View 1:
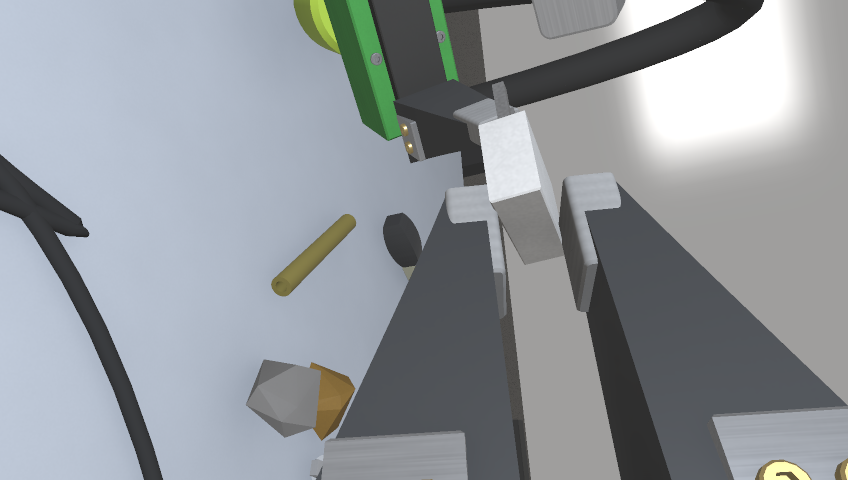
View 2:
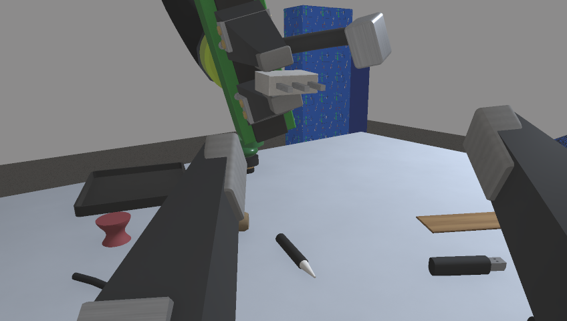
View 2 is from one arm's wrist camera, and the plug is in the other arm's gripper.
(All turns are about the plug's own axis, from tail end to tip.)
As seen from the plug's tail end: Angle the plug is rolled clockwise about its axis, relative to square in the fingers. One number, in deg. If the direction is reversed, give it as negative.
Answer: -16
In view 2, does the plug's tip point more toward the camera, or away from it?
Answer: toward
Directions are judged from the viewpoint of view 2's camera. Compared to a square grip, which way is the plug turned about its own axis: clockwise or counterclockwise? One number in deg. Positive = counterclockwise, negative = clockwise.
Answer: -16
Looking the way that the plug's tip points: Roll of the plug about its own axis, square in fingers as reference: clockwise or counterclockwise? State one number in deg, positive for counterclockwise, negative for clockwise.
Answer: 16
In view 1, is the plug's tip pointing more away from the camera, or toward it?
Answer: away
